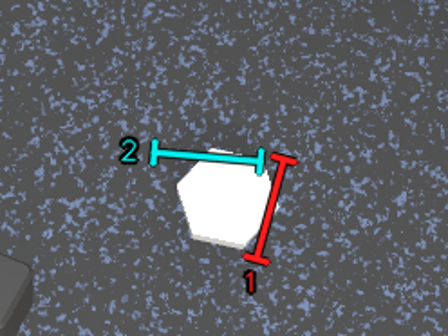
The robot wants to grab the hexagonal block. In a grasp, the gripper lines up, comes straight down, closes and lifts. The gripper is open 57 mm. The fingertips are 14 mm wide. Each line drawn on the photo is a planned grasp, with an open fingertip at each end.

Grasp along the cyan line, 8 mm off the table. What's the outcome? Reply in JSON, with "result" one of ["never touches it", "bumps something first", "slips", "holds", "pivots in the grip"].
{"result": "bumps something first"}
